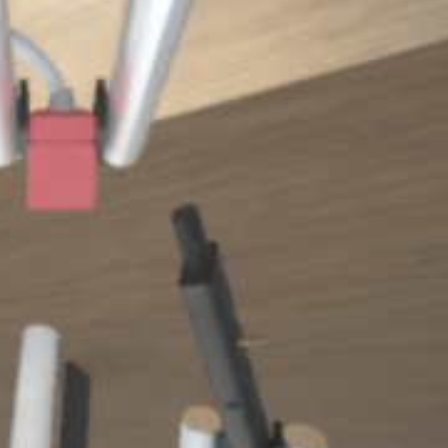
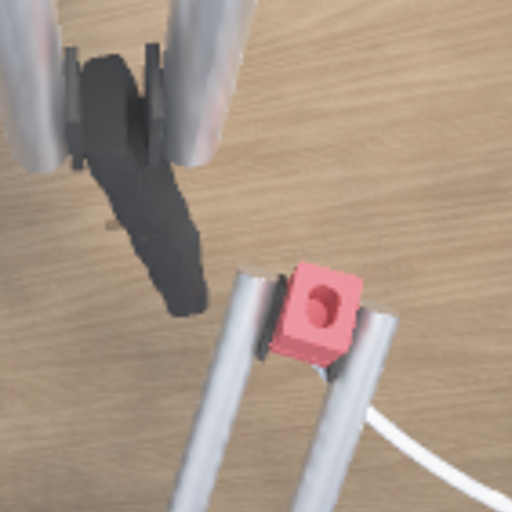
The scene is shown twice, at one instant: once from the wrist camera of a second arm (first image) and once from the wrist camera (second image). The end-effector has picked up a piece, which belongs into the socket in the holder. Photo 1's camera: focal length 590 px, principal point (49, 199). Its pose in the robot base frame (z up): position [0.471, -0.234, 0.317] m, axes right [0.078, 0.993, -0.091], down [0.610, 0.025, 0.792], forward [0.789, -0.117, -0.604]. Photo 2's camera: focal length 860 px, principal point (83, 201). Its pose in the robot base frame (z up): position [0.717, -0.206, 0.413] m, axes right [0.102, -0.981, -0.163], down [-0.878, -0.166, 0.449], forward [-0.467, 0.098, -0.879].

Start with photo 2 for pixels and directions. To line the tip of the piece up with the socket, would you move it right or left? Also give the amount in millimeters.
32 mm right
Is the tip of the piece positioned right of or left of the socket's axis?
Left
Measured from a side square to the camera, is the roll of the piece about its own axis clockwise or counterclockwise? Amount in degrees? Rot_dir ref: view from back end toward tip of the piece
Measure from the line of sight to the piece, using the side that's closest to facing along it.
19° clockwise
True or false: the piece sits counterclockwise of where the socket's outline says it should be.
True.
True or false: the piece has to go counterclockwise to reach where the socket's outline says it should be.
False.
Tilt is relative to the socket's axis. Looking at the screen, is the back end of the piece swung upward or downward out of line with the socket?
upward
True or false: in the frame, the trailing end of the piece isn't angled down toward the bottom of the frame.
True
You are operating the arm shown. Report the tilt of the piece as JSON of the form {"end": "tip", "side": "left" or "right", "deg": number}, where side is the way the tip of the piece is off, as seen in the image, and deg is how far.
{"end": "tip", "side": "right", "deg": 16}
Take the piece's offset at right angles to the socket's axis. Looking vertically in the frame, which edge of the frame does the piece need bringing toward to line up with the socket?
The bottom edge
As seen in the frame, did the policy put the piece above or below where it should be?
Above
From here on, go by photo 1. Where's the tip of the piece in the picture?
(184, 211)
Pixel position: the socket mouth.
(61, 199)
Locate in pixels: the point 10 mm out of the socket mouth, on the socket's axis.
(61, 235)
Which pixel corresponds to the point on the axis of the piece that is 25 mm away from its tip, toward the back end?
(208, 295)
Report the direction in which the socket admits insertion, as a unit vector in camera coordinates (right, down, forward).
[0.00, -0.98, -0.19]
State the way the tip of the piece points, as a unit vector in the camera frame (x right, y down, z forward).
[-0.33, -0.90, -0.28]
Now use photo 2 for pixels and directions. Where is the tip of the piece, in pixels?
(196, 297)
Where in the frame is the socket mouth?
(323, 305)
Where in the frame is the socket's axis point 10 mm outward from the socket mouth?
(332, 296)
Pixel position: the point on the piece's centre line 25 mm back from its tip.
(174, 251)
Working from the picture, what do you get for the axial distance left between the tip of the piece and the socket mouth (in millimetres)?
2
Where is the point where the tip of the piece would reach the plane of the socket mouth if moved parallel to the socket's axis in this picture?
(196, 298)
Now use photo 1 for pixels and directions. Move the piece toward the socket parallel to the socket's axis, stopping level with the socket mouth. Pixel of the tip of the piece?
(184, 205)
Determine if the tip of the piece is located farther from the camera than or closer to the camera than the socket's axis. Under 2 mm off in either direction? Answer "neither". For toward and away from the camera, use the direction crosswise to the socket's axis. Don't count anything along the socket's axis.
Closer
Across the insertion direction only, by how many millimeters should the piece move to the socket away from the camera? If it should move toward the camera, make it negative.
+4 mm
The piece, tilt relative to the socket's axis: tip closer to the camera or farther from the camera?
Closer
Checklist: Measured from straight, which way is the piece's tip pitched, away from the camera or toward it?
The tip is pitched 9° toward the camera.
